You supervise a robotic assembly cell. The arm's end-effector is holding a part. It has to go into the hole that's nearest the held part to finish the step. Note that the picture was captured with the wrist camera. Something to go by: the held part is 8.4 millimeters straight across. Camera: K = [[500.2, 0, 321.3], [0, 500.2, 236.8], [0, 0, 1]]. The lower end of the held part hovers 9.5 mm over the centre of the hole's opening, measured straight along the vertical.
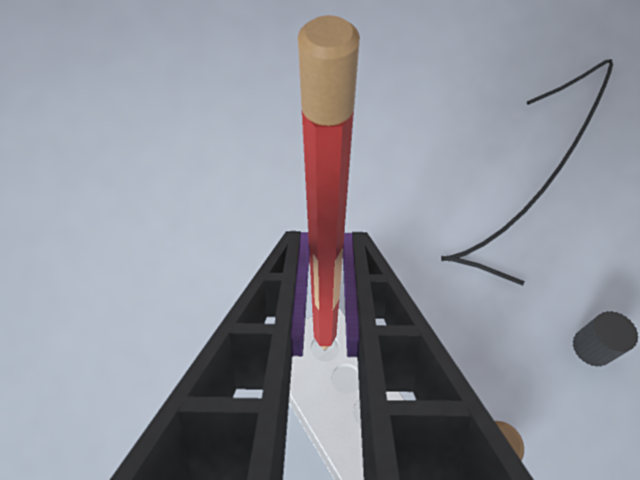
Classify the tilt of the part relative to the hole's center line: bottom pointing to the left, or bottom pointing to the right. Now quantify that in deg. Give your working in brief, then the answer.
Bottom at (324, 349)
50 mm back along its center line: (325, 302)
If it were straight, that would be at (322, 298)
The difference has a component of 3.1 px to the right
At about 3.3 px/mm, that's 3.1 / 3.3 = 0.9 mm
Its top leans asin(0.9 / 50) = 1° that way, so its bottom points to the left
Answer: left, 1°

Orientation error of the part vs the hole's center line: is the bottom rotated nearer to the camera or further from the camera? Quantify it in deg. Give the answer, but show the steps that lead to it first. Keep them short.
If it were straight, the part would be seen about 18° from end-on
It's seen about 16° from end-on
Its top leans 18 - 16 = 2° nearer to the camera, so its bottom points further from the camera
Answer: further, 2°

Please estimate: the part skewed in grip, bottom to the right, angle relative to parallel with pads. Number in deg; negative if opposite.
0

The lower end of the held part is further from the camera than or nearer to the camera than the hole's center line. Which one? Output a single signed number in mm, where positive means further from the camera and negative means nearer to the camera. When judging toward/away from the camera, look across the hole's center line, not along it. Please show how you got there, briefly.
Bottom at (324, 349), hole at (325, 347)
Gap along the axis ≈ 9.5 mm
Pushed straight in, it lands at (325, 356)
Its miss has a component of 9.8 px nearer to the camera
Scale that way ≈ 2.4 px/mm
Offset = 9.8 / 2.4 = 4.1 mm
Answer: -4.1

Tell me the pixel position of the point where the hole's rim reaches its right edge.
(340, 346)

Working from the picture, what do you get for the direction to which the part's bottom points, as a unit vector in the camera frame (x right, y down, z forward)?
[0.00, 0.48, 0.87]

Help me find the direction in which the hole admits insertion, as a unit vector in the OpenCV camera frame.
[0.02, 0.50, 0.86]

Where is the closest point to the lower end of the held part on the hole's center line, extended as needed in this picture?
(324, 339)
